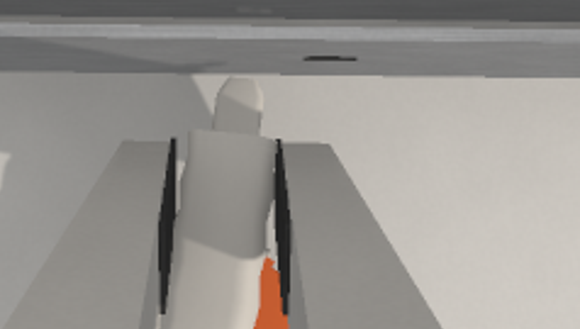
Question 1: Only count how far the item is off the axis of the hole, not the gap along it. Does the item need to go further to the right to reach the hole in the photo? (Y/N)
Y
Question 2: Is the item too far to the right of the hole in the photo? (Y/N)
N
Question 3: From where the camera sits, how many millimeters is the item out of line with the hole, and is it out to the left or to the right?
12 mm, to the left
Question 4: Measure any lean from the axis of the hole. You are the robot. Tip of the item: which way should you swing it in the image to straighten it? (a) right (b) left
b
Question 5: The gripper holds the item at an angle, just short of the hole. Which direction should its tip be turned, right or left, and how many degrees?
Left, 7 degrees
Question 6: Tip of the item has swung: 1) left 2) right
2
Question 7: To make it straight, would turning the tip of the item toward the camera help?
Yes
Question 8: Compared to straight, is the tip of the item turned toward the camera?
No
